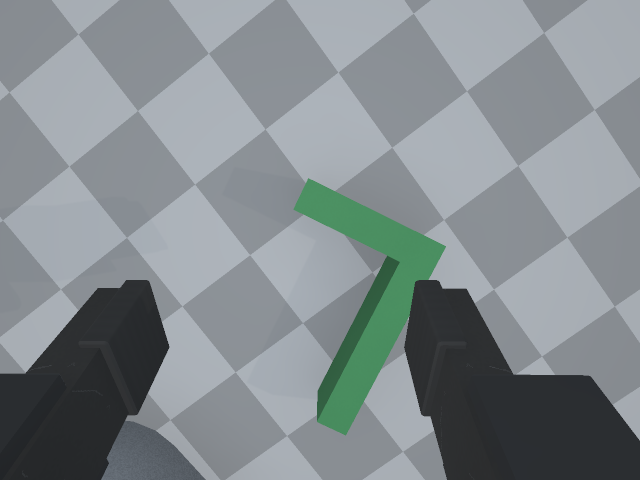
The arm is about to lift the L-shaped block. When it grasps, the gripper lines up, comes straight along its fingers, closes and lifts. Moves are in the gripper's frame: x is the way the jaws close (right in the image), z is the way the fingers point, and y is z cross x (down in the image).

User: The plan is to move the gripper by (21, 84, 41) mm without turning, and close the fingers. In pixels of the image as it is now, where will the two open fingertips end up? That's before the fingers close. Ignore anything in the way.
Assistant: (276, 386) and (413, 386)

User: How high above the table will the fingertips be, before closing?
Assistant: 9 mm

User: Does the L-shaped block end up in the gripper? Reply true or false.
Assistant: true
